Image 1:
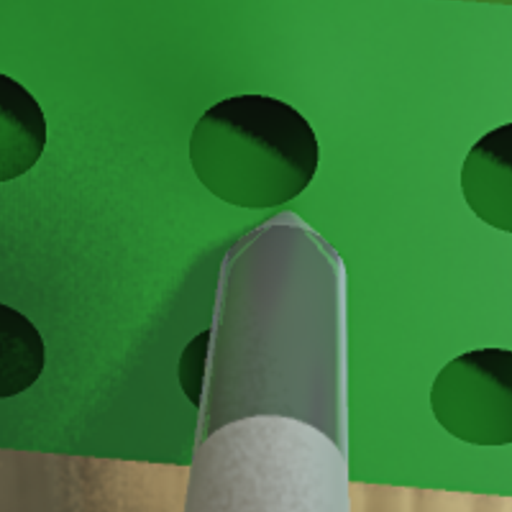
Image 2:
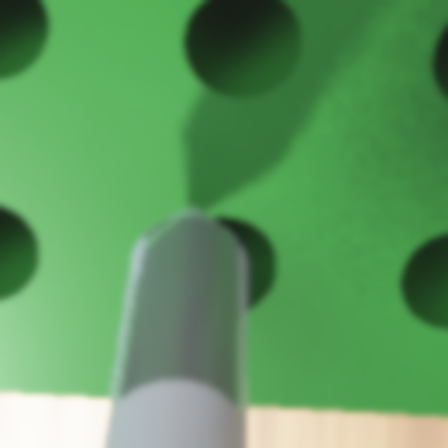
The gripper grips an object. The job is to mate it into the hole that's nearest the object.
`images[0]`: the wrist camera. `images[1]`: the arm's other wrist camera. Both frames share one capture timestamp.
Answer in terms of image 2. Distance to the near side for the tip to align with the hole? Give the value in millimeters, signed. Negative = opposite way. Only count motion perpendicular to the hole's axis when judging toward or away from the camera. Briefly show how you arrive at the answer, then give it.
Image 2: tip at (192, 218), hole at (222, 267)
Image 1: tip at (286, 224), hole at (253, 152)
Let g be the gap along the axis, d the offset away from image 2's camera, and s the offset to the right in image 2
s ≈ -3.2 mm
In image 2 it looks -5.7 mm out along the axis: 0.47 g + 0.88 d + 0.02 s = -5.7
In image 1 it looks 6.6 mm out along the axis: 0.5 g - 0.85 d + 0.18 s = 6.6
Solving: g = 1.8 mm, d = -7.4 mm
=> -7.4
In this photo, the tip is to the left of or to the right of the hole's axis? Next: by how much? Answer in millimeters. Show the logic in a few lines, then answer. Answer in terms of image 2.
Tip at (192, 218), hole at (222, 267)
Gap along the axis ≈ 1.9 mm
Pushed straight in, it lands at (192, 211)
Its miss has a component of 27.9 px left
Scale that way ≈ 8.58 px/mm
Offset = 27.9 / 8.58 = 3.3 mm
=> 3.3 mm left
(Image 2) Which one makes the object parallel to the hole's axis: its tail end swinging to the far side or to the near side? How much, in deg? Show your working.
Tip at (192, 218)
30 mm back along its center line: (181, 371)
If it were straight, that would be at (193, 359)
The difference has a component of 11.9 px to the far side
At about 9.4 px/mm, that's 11.9 / 9.4 = 1.3 mm
Its tail end leans asin(1.3 / 30) = 2° that way, so its tip points to the near side
=> 2° to the near side
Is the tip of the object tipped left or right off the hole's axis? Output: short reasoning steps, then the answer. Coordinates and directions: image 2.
Tip at (192, 218)
30 mm back along its center line: (181, 371)
If it were straight, that would be at (193, 359)
The difference has a component of 12.5 px left
At about 10.8 px/mm, that's 12.5 / 10.8 = 1.2 mm
Its tail end leans asin(1.2 / 30) = 2° that way, so its tip points right
=> right
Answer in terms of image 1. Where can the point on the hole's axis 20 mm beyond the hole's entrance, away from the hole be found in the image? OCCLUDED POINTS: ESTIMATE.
(233, 261)
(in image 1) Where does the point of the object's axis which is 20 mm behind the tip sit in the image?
(279, 334)
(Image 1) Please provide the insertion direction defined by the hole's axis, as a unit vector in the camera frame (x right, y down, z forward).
[0.04, -0.41, 0.91]
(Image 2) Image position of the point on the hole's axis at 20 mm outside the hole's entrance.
(226, 358)
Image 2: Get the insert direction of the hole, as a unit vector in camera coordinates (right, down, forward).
[-0.04, -0.33, 0.94]
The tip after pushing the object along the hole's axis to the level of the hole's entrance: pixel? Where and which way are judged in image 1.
(288, 214)
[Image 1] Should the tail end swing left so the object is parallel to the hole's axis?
yes
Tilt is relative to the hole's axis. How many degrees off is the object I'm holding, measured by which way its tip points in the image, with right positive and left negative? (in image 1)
-2°
